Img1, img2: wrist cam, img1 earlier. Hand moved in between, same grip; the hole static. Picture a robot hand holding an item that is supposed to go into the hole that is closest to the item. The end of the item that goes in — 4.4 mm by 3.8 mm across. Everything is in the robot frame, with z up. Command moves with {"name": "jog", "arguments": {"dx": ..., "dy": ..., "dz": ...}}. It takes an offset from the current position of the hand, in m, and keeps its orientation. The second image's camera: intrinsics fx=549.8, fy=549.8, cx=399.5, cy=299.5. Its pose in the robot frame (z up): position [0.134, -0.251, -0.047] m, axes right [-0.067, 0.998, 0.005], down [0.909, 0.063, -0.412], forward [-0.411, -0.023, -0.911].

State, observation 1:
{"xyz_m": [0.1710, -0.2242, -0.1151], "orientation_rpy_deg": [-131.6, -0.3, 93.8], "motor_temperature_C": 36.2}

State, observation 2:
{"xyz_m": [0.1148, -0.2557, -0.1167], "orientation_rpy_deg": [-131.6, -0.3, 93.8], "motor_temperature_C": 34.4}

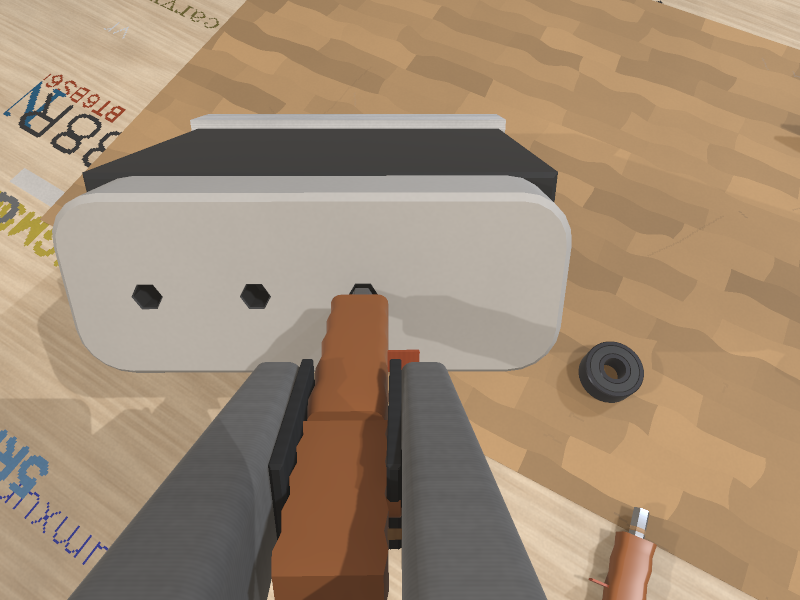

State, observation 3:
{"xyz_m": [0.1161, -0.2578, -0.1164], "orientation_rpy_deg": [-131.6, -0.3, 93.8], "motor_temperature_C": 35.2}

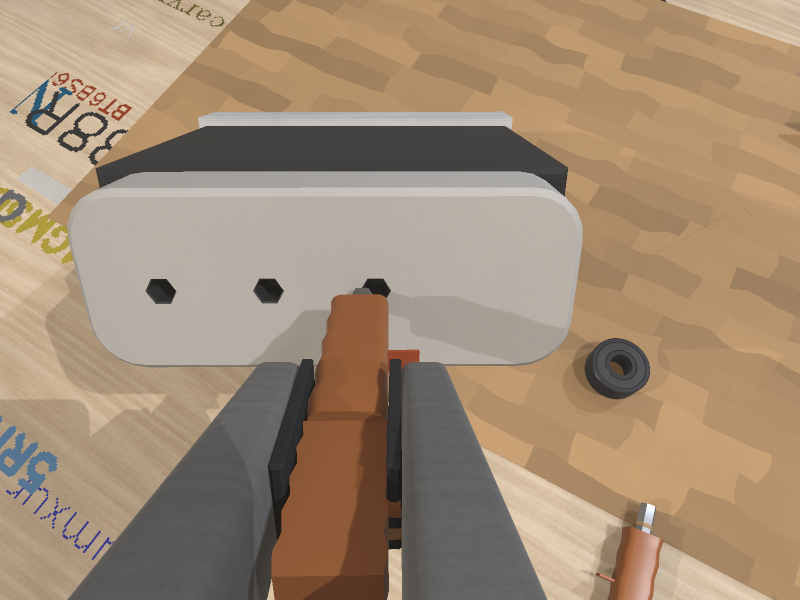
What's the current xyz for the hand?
[0.1161, -0.2578, -0.1164]
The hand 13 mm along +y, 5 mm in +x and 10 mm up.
{"name": "jog", "arguments": {"dx": 0.0050, "dy": 0.0130, "dz": 0.0100}}
